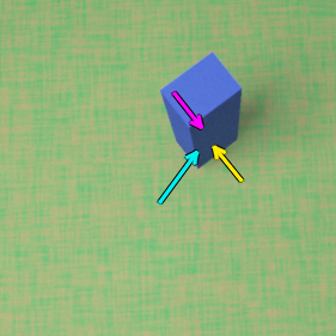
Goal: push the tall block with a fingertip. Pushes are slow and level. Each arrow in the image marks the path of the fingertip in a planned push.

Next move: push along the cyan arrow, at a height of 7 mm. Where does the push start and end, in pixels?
From [160, 202] to [196, 152]

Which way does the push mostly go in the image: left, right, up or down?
up

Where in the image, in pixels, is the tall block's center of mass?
[204, 118]

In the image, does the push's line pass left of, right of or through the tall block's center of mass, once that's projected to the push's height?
Through it

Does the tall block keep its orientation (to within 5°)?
Yes
